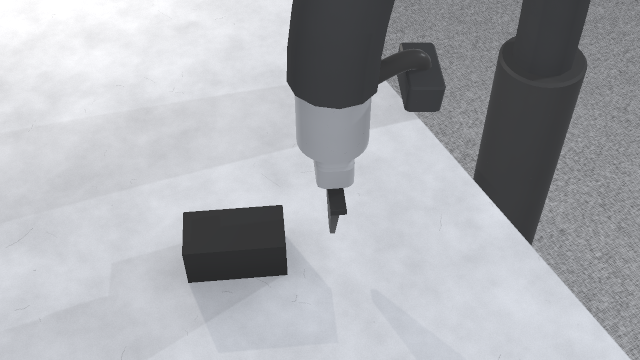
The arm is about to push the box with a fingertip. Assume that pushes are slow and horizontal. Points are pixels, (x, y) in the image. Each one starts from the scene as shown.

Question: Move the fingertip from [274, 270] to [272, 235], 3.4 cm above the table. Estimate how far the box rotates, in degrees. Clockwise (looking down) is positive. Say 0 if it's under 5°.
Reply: -22

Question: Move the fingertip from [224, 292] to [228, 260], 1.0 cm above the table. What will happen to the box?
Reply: It slides, and turns clockwise by about 15° (seen from above).

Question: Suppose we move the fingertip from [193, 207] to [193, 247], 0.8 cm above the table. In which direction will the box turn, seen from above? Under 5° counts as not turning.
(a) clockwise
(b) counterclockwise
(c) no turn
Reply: b

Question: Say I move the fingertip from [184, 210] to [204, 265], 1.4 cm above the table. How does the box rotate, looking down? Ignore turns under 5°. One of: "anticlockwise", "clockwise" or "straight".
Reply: anticlockwise

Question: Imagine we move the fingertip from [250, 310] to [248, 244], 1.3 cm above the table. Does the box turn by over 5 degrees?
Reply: Yes.
